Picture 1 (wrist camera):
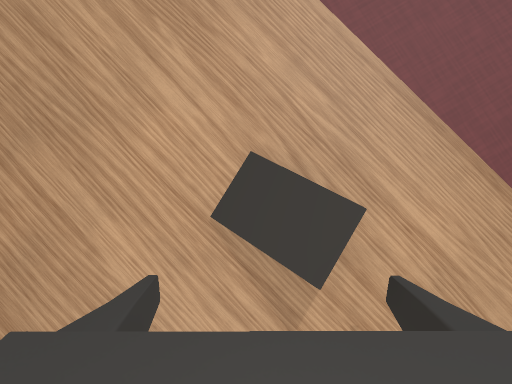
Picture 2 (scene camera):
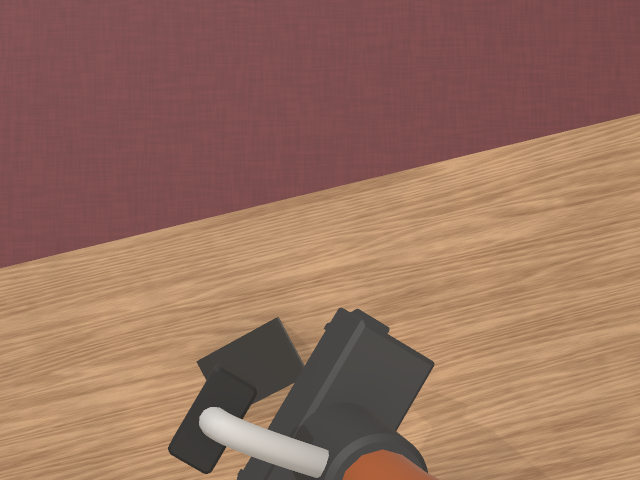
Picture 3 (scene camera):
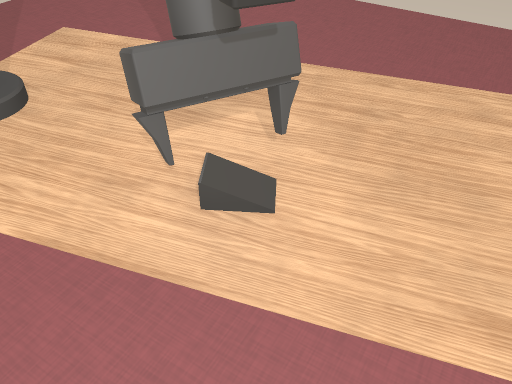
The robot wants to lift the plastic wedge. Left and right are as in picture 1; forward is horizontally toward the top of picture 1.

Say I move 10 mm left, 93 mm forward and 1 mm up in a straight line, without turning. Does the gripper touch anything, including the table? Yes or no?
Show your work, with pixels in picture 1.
Path of the gripper's tip: (274, 288) to (250, 78)
Height above the table: 26 mm to 27 mm
Nothing is in the way.
Answer: No
